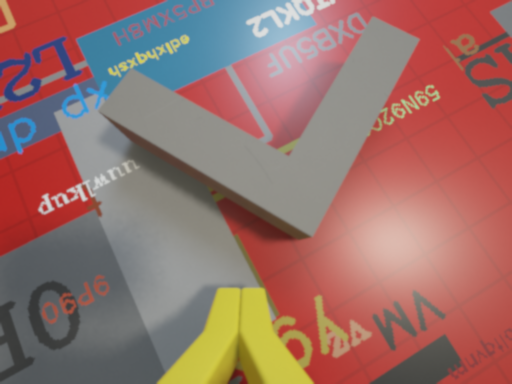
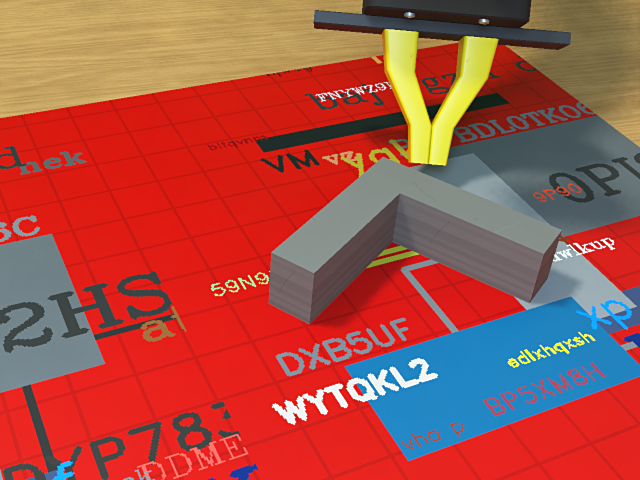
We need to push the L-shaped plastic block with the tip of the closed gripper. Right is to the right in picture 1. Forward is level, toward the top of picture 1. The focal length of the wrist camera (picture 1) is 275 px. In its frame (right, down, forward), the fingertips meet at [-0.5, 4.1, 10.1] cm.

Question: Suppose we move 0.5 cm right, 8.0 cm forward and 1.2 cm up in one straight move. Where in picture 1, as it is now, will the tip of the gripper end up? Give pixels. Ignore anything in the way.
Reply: [255, 88]

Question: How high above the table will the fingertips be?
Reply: 2.2 cm

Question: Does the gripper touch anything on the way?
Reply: Yes

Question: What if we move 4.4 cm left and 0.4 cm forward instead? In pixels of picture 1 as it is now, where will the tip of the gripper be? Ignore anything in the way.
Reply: [121, 292]
